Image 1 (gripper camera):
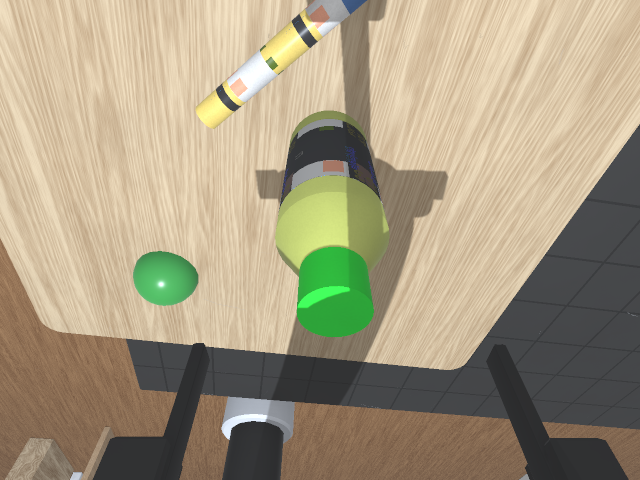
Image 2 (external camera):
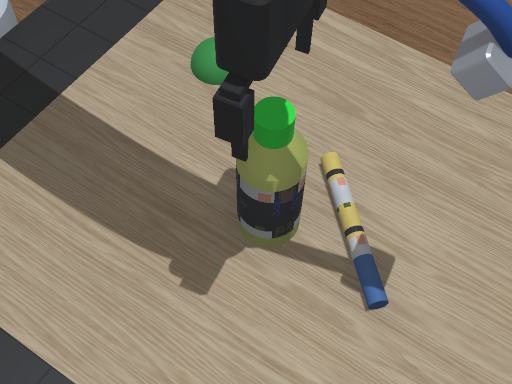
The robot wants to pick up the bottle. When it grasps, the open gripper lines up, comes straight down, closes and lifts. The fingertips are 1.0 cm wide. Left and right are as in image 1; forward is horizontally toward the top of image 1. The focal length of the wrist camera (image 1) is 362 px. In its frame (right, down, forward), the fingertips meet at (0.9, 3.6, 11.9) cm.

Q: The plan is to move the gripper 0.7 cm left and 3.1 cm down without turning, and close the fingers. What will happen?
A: It's held firmly, and lifts cleanly.

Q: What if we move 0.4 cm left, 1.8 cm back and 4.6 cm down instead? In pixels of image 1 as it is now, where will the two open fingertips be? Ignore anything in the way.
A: (230, 288) and (431, 289)

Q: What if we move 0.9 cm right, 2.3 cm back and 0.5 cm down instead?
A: (247, 375) and (490, 375)
